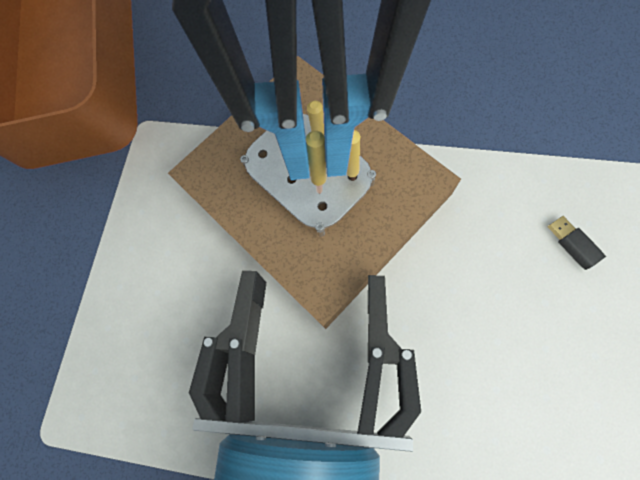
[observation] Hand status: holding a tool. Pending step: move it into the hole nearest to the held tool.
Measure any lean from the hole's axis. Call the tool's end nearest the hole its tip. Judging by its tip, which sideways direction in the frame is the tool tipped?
Left
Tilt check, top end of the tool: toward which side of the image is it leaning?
Right
